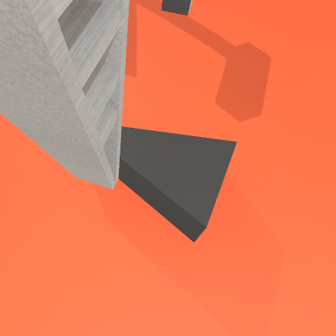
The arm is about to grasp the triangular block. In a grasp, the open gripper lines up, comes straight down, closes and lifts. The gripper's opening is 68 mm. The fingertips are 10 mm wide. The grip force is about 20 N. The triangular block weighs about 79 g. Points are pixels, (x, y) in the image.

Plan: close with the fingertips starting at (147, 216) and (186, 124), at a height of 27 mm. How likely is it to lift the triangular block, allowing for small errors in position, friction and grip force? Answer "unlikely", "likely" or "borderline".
likely
